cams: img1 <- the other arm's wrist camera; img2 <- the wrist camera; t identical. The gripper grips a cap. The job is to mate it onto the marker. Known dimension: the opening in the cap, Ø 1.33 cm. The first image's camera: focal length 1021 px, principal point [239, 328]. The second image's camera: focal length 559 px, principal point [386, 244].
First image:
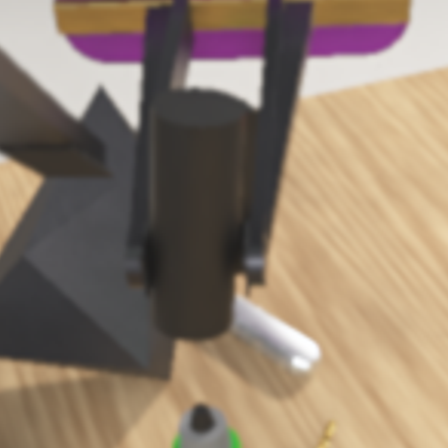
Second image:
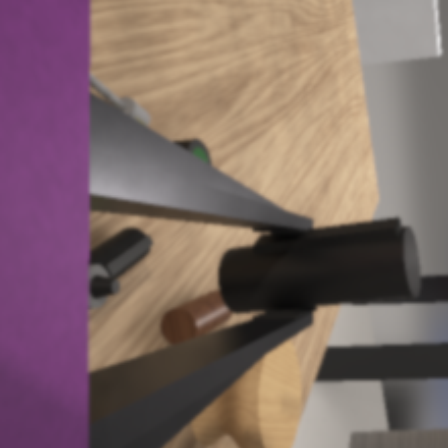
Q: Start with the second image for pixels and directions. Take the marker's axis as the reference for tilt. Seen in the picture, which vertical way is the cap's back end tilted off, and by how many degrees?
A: Up, 5.8°
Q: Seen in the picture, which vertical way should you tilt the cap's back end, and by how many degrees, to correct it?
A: Down, 5.8°
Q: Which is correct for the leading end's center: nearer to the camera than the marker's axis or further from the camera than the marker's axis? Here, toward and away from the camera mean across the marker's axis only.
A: Further
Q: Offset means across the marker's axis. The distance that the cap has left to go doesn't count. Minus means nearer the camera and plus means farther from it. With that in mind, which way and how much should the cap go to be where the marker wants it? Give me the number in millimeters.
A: -2.3 mm
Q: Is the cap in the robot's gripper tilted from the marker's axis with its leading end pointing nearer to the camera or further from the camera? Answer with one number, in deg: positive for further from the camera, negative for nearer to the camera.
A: 8.6
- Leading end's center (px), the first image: [192, 318]
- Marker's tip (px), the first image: [200, 408]
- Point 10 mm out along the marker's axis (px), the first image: [196, 378]
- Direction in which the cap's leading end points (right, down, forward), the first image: [-0.05, 0.81, 0.59]
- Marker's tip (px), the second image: [116, 286]
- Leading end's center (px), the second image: [235, 280]
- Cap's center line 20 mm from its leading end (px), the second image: [307, 273]
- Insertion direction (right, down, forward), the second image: [-0.99, 0.00, 0.11]
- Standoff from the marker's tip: 30.9 mm
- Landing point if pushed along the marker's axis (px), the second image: [121, 280]
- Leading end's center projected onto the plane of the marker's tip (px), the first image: [206, 416]
